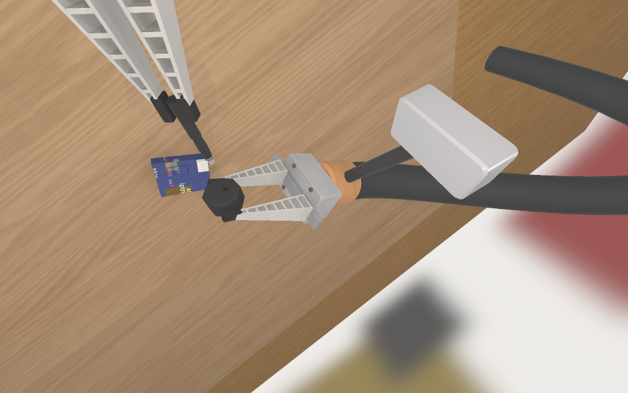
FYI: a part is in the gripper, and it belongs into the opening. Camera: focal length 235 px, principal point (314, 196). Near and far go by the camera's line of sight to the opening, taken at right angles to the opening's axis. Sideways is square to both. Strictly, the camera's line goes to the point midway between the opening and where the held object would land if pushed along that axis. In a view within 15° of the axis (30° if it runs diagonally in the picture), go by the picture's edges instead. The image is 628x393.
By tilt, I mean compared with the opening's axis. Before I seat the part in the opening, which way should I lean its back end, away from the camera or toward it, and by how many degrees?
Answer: Away from the camera, by 3.1 degrees.
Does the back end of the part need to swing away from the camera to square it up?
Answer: Yes
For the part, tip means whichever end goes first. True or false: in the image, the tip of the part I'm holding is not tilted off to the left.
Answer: True
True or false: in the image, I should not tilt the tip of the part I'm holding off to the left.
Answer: False
